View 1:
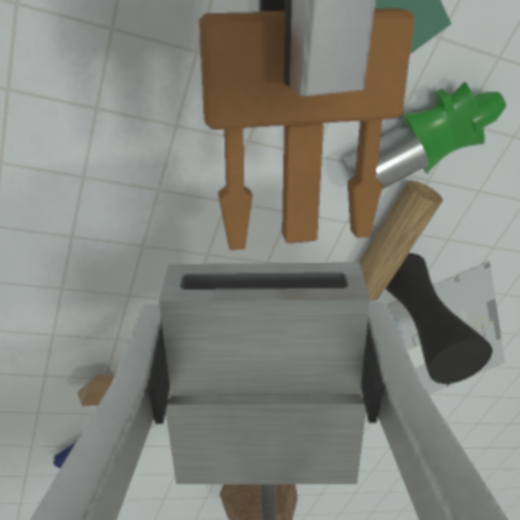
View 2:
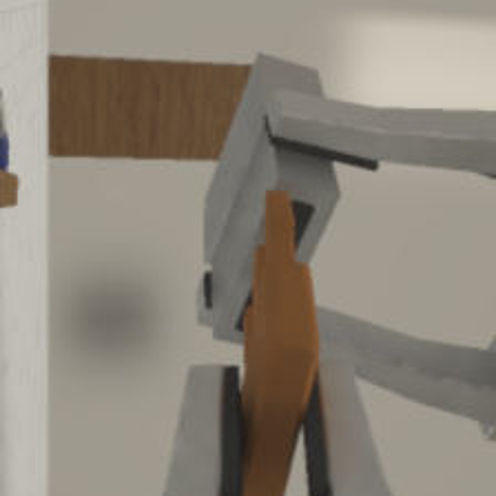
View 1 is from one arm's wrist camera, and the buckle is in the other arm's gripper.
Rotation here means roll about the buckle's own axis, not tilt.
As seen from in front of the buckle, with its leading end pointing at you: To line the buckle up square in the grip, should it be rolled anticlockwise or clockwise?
clockwise
